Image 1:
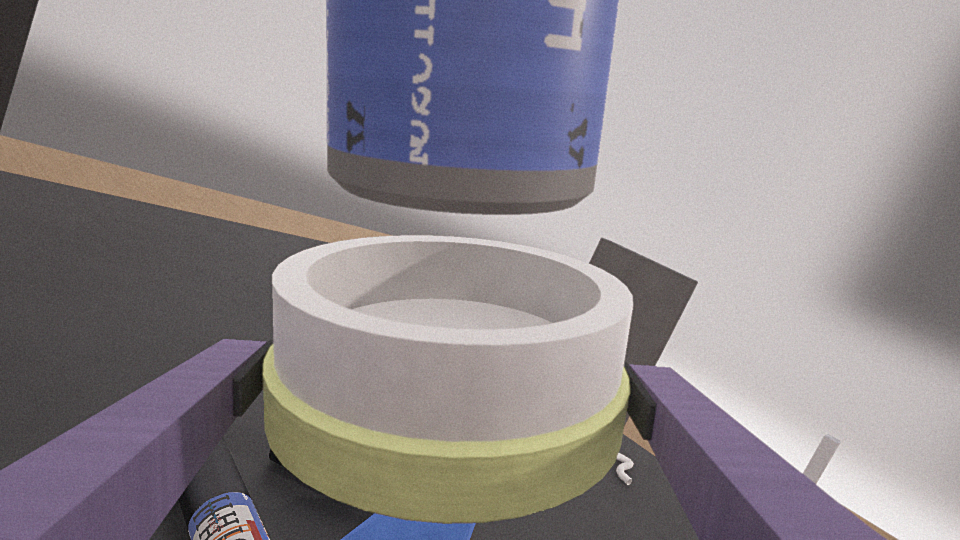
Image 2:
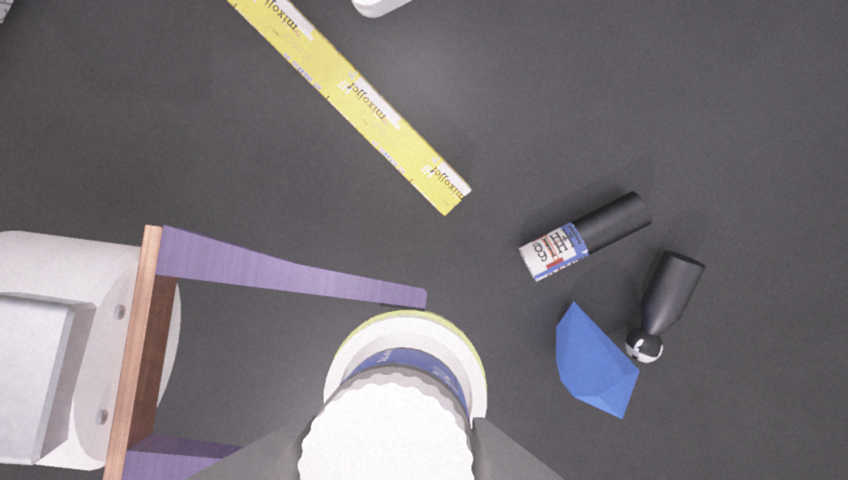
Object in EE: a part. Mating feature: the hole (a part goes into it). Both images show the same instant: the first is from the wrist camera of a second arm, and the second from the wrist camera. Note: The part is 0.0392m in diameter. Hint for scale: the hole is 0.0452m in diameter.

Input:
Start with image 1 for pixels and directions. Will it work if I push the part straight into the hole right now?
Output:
Yes. It's lined up and straight, so push it straight in.
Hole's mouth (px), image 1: (455, 275)
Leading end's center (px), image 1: (461, 189)
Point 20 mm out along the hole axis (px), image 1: (464, 146)
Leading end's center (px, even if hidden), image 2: (402, 410)
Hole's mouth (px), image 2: (405, 399)
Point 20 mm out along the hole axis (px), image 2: (401, 416)
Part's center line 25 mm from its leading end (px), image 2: (396, 434)
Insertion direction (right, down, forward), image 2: [0.01, 0.06, 1.00]
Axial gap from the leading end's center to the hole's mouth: 1.36 cm
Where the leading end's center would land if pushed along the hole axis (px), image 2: (404, 399)
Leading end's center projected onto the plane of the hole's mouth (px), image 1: (455, 275)
